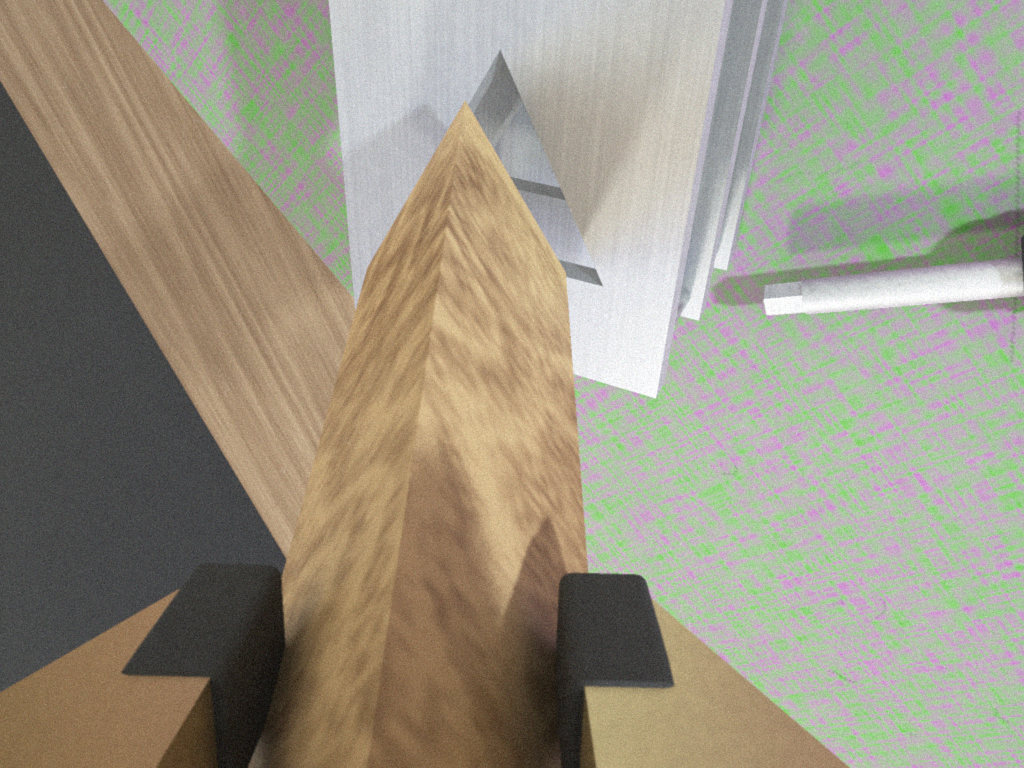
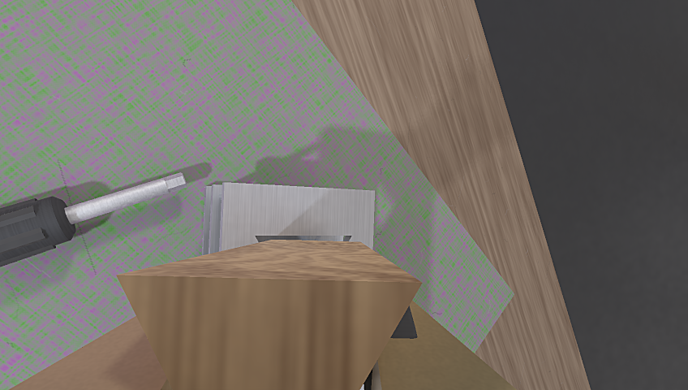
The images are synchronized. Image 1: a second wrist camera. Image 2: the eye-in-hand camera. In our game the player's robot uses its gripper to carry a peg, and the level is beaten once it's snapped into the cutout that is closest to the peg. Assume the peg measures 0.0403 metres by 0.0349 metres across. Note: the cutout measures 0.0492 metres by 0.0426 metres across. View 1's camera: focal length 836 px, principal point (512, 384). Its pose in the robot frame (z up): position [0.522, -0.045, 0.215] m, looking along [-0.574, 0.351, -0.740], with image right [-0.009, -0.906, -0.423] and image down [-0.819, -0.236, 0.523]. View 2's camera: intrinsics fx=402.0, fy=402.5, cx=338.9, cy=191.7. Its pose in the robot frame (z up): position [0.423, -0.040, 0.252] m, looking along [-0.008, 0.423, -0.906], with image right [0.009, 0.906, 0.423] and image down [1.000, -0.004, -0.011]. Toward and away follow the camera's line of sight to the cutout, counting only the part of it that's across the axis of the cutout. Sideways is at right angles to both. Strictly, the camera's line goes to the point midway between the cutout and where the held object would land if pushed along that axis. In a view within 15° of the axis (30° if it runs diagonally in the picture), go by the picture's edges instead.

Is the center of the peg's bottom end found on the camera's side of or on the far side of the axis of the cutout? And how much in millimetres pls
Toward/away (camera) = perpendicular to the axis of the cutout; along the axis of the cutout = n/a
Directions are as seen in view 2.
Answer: Far side, 0.8 mm

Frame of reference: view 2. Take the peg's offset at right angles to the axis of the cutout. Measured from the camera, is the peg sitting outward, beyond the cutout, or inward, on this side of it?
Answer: Outward

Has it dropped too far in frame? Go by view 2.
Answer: No

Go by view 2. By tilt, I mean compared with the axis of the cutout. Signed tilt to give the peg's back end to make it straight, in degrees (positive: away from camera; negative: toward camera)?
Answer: +24°

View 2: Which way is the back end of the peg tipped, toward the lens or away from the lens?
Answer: Toward the lens
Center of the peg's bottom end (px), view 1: (466, 218)
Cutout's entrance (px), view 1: (496, 195)
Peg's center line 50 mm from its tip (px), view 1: (448, 380)
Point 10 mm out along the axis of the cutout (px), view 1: (473, 214)
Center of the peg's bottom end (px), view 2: (315, 266)
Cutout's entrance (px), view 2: (304, 265)
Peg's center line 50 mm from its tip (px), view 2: (308, 281)
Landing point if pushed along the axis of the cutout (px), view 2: (307, 263)
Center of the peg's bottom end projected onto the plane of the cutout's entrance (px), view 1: (489, 199)
